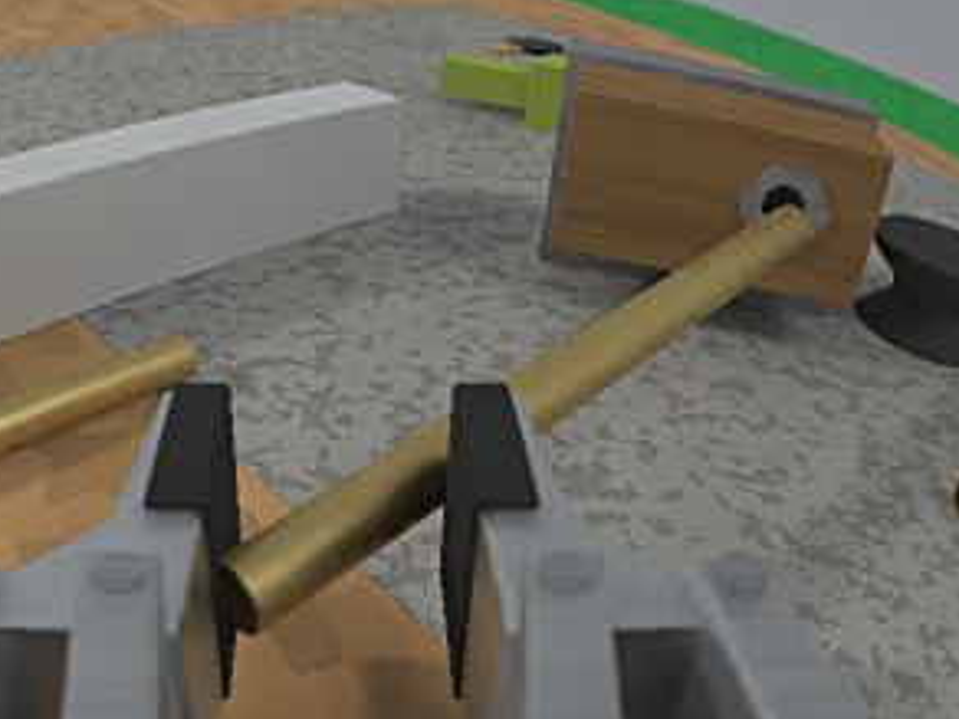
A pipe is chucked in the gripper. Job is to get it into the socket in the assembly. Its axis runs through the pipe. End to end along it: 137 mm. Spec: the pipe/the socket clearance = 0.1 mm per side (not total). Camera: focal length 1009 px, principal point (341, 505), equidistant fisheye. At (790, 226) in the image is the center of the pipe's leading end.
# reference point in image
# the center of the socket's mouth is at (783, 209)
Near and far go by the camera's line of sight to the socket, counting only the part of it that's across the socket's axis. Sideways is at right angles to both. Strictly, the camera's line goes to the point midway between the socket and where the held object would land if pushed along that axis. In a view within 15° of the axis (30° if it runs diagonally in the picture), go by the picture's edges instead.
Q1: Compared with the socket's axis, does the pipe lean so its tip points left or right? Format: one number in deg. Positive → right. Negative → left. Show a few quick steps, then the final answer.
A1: Tip at (790, 226)
50 mm back along its center line: (671, 307)
If it were straight, that would be at (838, 345)
The difference has a component of 141.5 px left
At about 6.45 px/mm, that's 141.5 / 6.45 = 21.9 mm
Its rear end leans asin(21.9 / 50) = 26° that way, so its tip points right
Final answer: 26
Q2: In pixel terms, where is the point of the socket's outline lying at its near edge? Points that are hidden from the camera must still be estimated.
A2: (775, 190)
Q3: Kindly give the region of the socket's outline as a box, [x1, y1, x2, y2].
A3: [762, 188, 804, 229]
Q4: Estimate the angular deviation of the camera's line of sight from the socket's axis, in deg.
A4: 21°
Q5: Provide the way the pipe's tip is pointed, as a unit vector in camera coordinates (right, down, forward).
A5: [0.70, -0.45, 0.55]
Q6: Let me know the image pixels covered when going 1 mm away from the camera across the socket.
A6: 4.7
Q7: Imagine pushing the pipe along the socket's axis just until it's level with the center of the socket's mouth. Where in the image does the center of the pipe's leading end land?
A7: (783, 209)
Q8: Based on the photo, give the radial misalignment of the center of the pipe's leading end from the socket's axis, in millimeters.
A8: 0.1 mm
